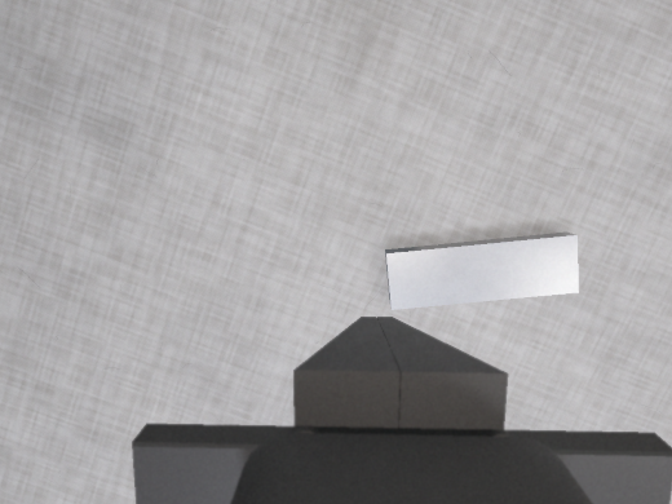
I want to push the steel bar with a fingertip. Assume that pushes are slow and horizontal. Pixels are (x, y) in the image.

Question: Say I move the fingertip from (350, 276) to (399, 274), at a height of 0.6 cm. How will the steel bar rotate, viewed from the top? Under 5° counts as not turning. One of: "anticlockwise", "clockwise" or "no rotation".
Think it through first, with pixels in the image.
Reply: In the image, it goes mostly right.
The center of mass is at (479, 270).
The push's line passes through the center of mass.
Pushing right, through the center of mass, slides it with almost no turn.
Answer: no rotation
